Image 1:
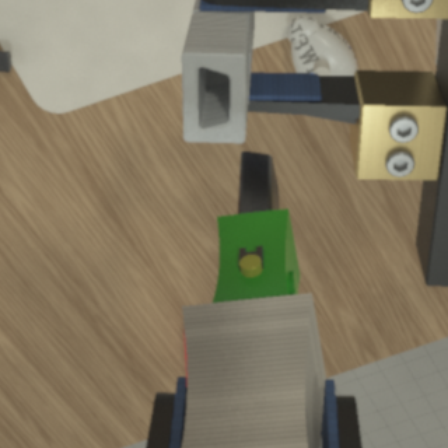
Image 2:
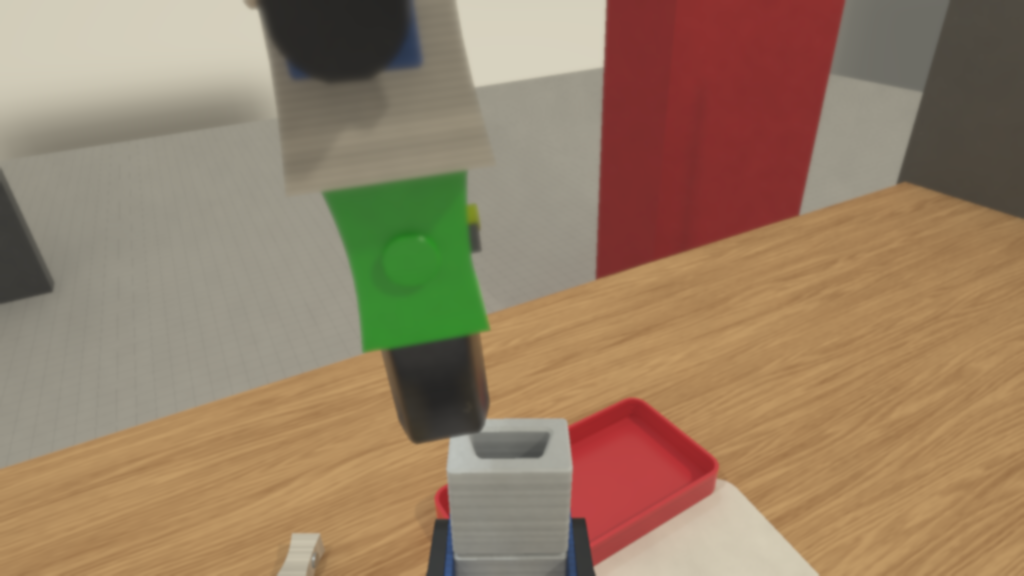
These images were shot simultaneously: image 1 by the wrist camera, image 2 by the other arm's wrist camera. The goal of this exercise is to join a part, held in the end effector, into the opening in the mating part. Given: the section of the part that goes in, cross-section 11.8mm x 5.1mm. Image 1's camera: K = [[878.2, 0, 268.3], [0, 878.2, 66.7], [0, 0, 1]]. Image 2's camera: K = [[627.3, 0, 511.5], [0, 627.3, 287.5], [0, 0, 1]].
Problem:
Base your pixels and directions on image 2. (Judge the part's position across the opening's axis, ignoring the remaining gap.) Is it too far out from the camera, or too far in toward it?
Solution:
Too far in toward the camera, 8.1 mm.

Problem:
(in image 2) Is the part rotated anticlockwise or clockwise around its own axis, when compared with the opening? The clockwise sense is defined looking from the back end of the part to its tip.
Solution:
Anticlockwise

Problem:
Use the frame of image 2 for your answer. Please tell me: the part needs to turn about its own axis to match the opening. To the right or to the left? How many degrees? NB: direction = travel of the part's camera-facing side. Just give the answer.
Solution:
9.5° left

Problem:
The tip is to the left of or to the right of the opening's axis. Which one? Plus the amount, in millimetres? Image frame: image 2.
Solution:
8.4 mm left

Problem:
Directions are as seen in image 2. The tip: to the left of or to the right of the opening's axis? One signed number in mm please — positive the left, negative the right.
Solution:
8.4

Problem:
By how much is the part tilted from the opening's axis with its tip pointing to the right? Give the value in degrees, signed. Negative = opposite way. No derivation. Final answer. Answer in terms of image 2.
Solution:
5.0

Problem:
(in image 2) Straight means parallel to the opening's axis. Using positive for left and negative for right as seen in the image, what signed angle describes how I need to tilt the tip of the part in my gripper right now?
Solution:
5.0°

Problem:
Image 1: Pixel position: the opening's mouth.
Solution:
[213, 100]

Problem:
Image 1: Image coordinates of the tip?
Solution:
[261, 176]

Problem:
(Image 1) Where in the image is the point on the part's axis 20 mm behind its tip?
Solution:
[259, 262]

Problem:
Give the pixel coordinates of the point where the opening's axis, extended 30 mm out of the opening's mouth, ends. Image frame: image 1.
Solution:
[197, 201]

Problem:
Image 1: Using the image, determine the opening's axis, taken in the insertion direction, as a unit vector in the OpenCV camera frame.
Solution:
[0.02, -0.45, 0.89]

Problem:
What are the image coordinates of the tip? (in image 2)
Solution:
[446, 424]

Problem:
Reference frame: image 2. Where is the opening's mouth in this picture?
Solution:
[509, 442]

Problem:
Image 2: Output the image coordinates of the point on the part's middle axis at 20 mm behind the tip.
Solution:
[419, 288]

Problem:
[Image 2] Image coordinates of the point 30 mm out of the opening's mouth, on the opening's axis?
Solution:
[507, 260]

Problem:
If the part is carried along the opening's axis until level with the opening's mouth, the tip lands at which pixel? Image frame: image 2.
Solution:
[451, 489]

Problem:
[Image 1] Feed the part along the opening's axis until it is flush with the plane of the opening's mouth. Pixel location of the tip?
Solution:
[262, 140]
